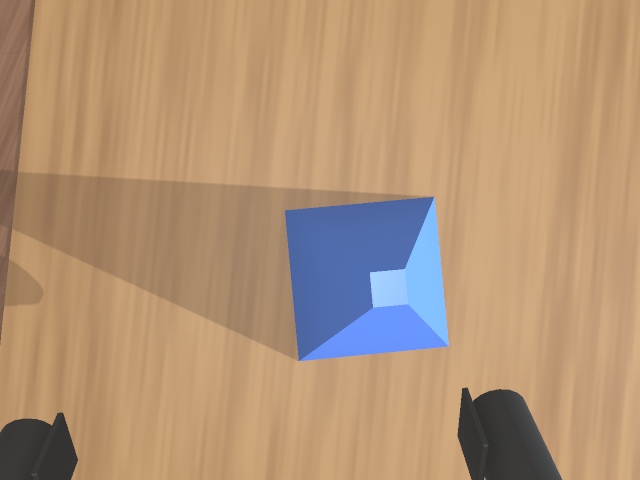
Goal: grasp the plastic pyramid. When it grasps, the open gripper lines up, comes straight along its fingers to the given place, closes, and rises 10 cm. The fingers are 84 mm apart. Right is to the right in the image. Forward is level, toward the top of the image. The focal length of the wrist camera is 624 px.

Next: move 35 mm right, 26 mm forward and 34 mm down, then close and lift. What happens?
It's held firmly, and lifts cleanly.

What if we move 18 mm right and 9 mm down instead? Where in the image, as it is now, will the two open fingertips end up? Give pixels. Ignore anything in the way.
[166, 423] and [527, 400]

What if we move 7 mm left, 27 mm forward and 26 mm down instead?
[83, 299] and [407, 280]
